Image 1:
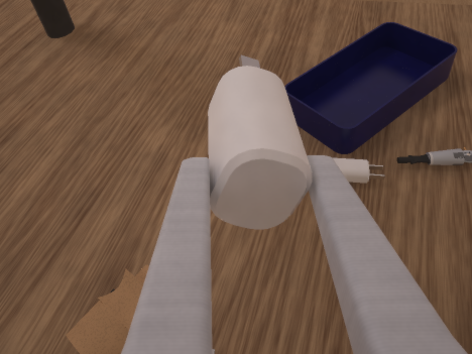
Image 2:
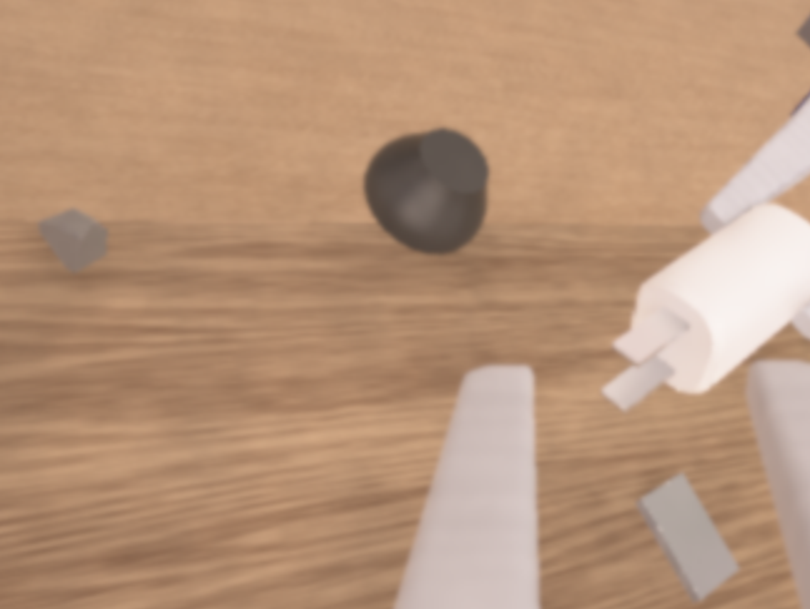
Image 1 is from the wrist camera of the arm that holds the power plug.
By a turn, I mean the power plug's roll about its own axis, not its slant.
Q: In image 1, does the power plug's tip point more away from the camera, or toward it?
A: away

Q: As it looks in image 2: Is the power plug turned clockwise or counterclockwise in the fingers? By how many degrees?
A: counterclockwise, 20.0°
